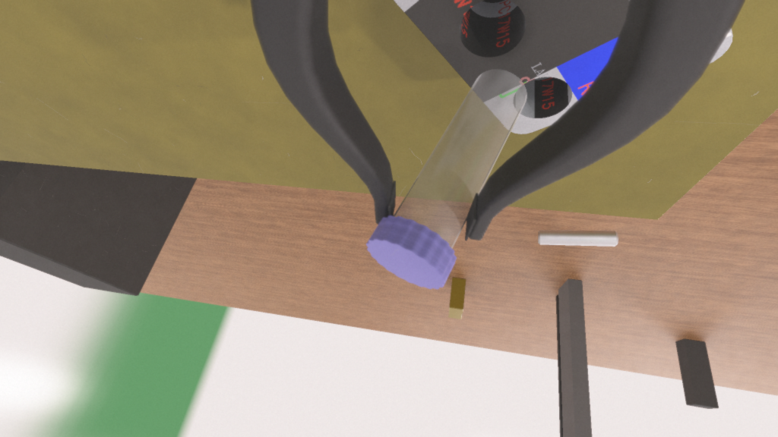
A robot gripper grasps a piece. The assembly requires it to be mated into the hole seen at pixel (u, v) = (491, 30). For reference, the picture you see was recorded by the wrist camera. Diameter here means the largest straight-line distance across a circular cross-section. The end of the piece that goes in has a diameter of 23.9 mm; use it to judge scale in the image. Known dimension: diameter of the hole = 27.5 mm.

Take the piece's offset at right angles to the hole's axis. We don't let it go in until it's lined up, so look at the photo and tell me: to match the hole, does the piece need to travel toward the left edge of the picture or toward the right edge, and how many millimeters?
Toward the left edge, 5 mm
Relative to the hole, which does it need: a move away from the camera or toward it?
toward
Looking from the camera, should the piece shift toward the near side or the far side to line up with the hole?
Near side
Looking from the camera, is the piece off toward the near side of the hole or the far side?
Far side
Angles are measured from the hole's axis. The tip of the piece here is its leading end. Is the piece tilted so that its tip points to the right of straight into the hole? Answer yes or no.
yes
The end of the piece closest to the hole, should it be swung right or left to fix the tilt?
It should be swung left.
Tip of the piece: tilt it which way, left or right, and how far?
18° to the left
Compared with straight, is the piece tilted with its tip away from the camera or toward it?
It's tilted with its tip away from the camera.
